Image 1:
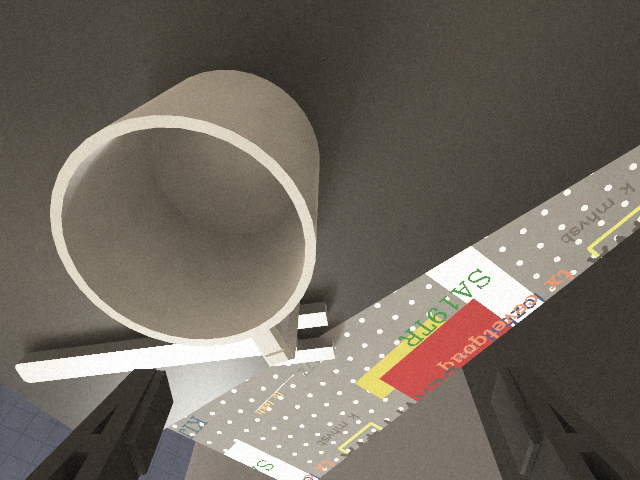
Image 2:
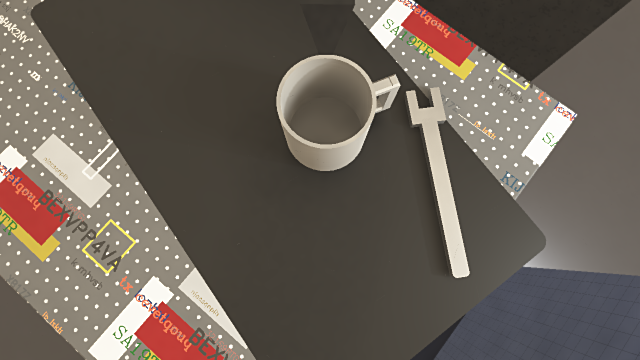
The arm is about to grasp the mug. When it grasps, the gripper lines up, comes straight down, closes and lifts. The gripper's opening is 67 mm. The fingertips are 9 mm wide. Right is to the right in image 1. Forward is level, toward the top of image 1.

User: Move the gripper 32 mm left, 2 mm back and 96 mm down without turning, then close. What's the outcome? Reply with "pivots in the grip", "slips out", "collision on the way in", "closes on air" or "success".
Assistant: success
